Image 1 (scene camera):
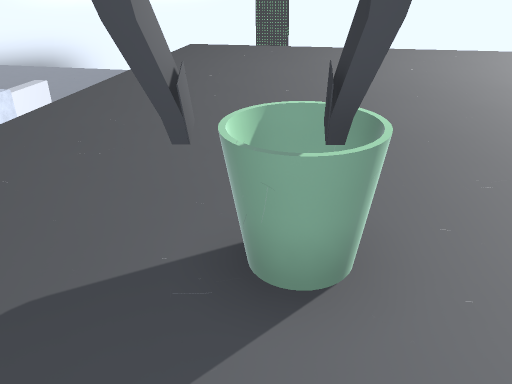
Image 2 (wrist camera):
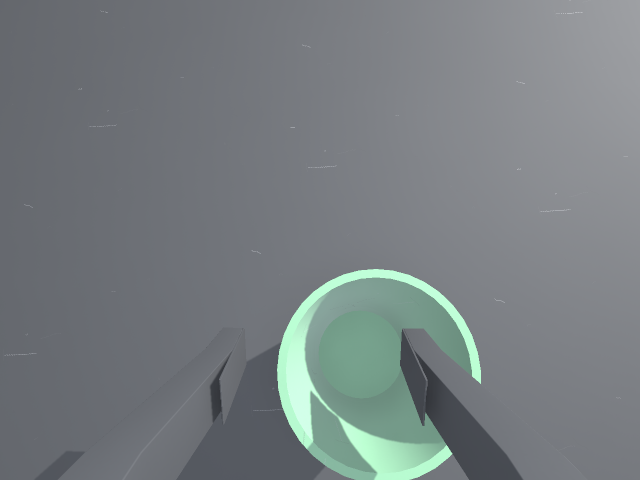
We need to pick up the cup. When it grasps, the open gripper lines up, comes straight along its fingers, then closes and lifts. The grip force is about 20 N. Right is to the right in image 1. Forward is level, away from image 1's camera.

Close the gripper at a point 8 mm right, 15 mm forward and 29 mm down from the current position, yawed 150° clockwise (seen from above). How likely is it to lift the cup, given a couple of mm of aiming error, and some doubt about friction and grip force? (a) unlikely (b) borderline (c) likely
a
